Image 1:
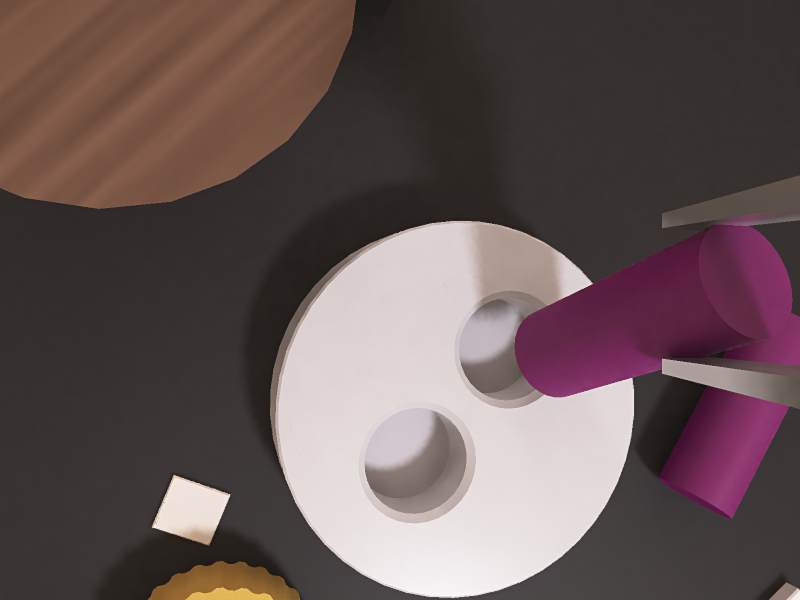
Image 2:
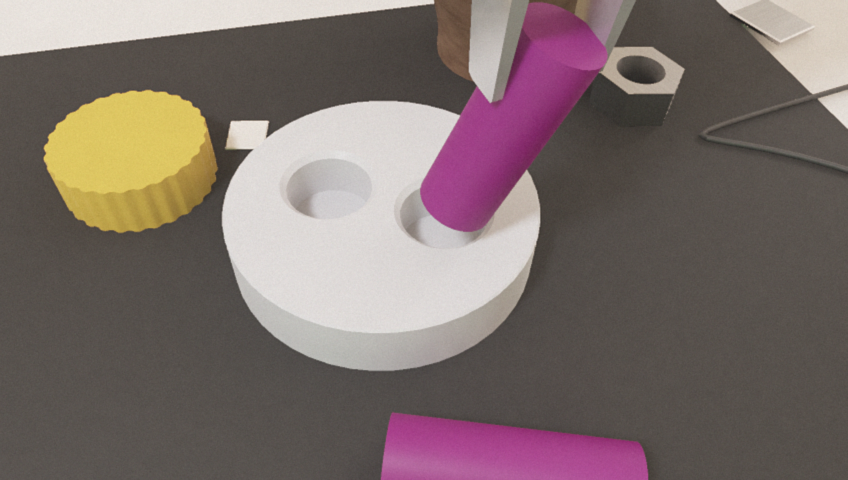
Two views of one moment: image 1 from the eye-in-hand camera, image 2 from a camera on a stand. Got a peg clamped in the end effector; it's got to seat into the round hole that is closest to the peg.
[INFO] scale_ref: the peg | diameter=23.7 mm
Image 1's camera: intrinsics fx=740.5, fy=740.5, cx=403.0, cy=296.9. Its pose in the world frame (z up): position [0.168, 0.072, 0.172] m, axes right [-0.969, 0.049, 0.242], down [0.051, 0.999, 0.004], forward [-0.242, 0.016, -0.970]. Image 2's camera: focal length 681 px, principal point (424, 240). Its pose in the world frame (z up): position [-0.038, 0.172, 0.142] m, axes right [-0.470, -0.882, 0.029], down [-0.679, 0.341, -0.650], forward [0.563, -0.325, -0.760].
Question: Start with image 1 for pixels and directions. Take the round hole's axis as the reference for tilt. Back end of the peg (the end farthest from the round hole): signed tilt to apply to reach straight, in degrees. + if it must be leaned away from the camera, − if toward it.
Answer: -8°
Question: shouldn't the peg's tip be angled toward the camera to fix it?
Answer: no
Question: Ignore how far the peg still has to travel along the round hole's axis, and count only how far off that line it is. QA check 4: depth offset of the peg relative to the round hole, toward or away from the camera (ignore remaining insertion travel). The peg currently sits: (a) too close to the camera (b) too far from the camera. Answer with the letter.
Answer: b
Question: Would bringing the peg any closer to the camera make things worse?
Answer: No
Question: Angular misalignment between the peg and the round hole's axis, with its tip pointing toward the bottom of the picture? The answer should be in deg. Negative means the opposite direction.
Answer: 19
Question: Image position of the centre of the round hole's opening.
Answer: (510, 349)
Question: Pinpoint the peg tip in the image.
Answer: (552, 353)
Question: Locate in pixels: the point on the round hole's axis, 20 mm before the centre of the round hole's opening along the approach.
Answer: (541, 355)
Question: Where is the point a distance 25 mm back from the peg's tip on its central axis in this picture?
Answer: (614, 329)
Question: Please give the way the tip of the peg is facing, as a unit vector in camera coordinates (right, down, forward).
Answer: [-0.40, 0.29, 0.87]
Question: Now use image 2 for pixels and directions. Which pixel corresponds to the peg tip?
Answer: (456, 200)
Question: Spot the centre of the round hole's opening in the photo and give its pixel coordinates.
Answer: (444, 210)
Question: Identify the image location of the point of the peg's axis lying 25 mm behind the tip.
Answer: (492, 145)
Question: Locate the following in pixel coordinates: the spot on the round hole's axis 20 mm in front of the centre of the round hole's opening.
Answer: (447, 165)
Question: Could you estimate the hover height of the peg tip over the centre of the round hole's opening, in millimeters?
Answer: 11.6 mm
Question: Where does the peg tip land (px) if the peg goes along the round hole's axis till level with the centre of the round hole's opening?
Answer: (453, 225)
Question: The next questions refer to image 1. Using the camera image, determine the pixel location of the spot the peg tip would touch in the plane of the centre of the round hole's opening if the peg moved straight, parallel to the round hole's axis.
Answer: (534, 349)
